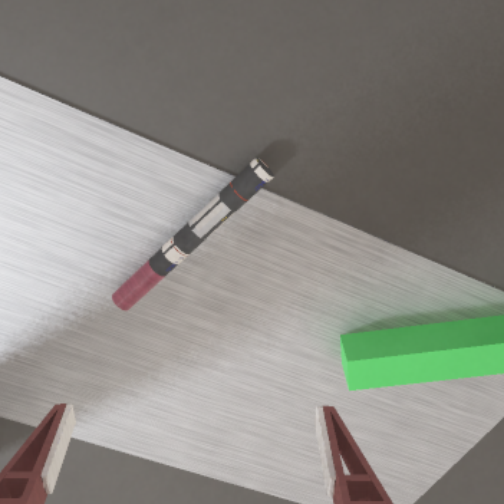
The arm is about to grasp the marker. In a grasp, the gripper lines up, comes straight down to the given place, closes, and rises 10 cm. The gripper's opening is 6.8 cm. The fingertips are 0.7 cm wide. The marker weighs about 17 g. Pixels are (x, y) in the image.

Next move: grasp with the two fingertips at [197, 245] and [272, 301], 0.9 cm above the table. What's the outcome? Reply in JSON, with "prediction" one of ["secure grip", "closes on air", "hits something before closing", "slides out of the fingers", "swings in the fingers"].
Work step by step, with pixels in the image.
Way in: a finger hits the marker at [195, 242].
Answer: {"prediction": "hits something before closing"}
